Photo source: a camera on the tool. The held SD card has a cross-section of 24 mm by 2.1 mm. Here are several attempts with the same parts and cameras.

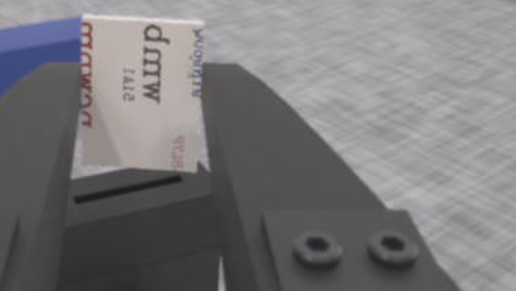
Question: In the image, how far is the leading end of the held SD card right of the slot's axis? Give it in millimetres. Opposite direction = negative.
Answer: 2

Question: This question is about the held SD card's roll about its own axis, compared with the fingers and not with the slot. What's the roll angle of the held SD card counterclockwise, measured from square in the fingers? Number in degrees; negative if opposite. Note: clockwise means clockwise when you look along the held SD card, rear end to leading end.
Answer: -7

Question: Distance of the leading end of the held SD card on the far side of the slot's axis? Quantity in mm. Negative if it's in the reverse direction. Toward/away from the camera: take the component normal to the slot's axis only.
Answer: -4

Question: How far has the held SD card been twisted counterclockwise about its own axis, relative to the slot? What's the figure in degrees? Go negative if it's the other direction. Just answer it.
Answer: -28

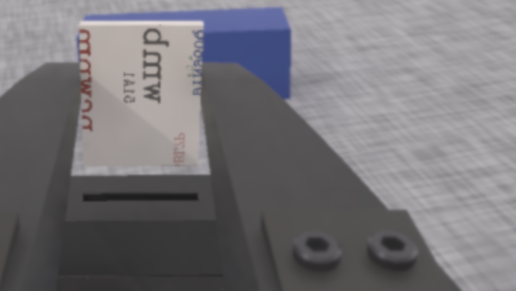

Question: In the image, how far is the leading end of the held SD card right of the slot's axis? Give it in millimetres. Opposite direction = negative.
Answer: 0

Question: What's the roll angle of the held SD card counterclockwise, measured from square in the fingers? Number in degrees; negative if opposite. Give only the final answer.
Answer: 0

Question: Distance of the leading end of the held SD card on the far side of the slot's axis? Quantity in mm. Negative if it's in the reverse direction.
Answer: 0

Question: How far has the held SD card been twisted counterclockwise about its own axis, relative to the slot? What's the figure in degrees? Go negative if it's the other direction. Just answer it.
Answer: 0
